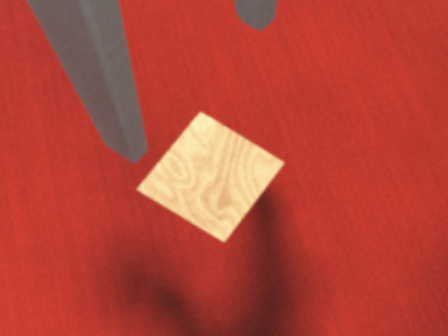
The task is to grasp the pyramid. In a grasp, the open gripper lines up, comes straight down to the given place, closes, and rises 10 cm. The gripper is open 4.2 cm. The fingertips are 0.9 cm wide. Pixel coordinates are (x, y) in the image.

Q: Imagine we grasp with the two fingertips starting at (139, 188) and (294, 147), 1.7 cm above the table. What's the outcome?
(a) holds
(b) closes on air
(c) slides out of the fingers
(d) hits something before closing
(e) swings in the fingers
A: c
